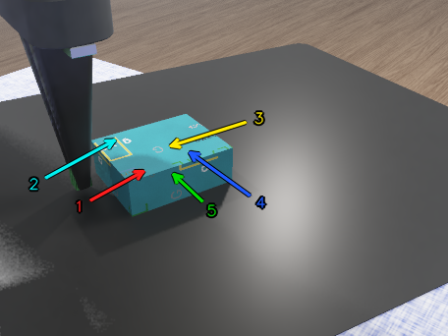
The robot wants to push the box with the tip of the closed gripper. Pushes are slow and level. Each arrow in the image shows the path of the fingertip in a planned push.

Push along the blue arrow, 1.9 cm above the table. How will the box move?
It slides, and turns counterclockwise by about 20° (seen from above).
